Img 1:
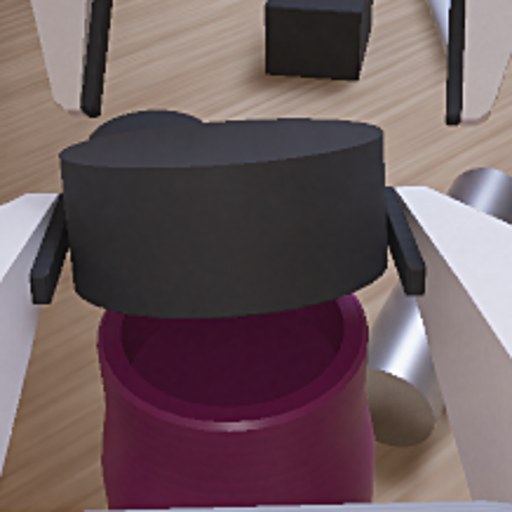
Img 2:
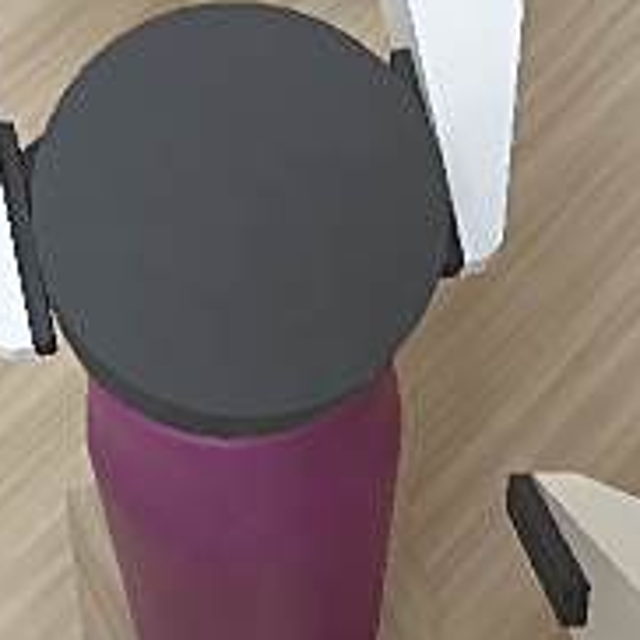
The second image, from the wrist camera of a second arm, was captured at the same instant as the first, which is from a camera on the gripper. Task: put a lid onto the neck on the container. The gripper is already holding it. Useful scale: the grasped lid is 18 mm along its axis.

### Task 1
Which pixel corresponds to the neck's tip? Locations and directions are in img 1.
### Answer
(232, 324)
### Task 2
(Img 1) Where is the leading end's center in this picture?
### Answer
(231, 270)
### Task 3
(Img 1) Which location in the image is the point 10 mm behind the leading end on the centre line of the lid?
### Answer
(226, 200)
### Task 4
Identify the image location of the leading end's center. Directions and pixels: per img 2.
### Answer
(231, 252)
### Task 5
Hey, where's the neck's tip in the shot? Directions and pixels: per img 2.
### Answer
(236, 304)
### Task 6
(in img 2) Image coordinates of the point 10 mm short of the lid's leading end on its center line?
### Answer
(237, 229)
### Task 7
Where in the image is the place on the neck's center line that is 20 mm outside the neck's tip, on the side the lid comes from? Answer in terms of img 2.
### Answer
(229, 198)
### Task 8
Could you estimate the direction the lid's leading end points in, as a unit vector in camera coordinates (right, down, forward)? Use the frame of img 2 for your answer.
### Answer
[-0.10, 0.04, 0.99]
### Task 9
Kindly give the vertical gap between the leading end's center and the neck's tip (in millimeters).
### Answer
10.2
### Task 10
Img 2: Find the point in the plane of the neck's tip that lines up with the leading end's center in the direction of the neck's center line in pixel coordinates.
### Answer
(234, 304)
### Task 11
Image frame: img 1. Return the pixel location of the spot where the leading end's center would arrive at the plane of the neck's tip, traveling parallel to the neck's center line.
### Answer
(233, 324)
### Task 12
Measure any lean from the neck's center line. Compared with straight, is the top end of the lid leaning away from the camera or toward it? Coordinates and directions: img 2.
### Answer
Toward
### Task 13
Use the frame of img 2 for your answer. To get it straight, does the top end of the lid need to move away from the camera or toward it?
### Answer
Away
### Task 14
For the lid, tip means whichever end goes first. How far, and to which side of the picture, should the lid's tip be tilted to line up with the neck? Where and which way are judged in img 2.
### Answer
5.0° to the right
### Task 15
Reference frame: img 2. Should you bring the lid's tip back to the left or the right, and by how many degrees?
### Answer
The right, 5.0°
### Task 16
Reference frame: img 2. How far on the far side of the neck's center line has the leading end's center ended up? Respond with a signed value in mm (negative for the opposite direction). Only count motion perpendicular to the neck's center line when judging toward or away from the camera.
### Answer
+0.1
